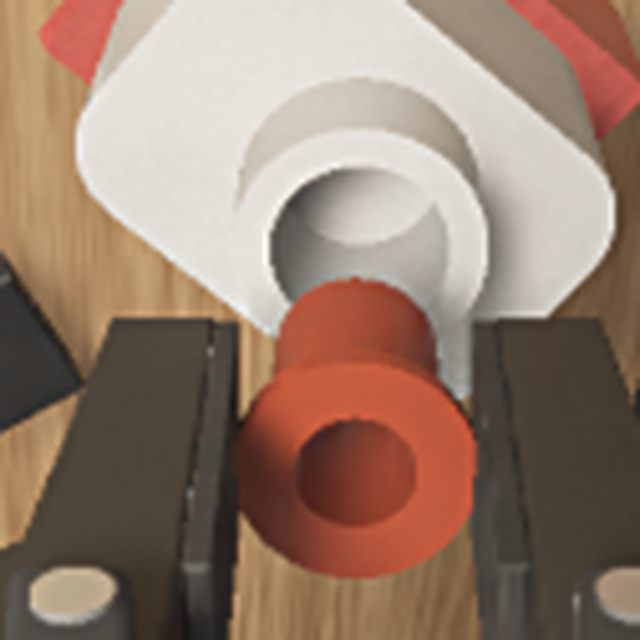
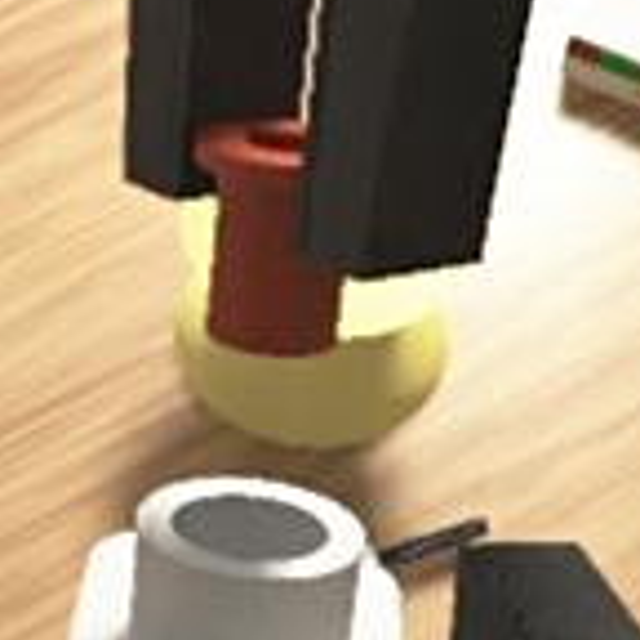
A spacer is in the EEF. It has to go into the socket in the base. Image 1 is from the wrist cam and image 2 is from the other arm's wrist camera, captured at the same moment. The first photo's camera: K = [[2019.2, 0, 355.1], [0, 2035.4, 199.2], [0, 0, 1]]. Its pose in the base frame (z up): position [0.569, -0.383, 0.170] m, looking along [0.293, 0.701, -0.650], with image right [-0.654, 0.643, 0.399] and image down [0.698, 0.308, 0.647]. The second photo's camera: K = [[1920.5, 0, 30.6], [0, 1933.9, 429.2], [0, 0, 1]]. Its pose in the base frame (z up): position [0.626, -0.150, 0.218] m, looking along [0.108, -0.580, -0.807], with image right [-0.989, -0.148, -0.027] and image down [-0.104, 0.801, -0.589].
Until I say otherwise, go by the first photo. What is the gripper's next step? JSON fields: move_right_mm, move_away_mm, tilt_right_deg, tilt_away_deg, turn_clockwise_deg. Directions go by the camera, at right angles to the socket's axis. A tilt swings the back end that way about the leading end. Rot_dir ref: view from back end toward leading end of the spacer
{"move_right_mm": 0.3, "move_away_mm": 0.3, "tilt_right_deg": 0, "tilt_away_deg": 0, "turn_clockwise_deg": 0}
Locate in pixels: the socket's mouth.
[359, 250]
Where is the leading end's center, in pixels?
[355, 352]
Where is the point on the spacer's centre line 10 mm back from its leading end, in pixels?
[355, 413]
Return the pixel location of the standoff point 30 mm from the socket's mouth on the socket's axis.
[359, 416]
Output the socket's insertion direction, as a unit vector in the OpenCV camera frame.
[0.00, -0.39, 0.92]
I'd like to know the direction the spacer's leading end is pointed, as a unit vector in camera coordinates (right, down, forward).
[0.00, -0.39, 0.92]
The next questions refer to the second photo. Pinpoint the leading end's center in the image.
[271, 334]
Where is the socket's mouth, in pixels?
[250, 526]
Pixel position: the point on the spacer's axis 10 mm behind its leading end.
[282, 233]
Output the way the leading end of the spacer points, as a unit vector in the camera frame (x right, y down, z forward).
[-0.05, 0.92, 0.38]
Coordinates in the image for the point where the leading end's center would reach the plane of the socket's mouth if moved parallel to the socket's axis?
[250, 524]
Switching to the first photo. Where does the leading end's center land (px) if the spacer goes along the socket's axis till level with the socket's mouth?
[355, 247]
